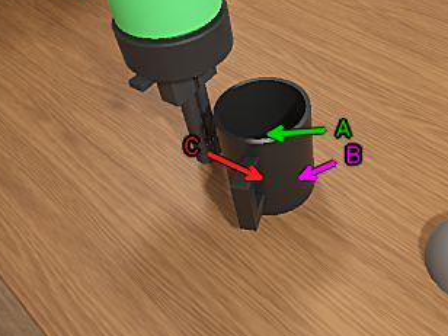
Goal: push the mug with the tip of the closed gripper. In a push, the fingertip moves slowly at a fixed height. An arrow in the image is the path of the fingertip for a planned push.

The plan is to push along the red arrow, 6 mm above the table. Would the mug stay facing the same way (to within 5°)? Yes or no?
Yes
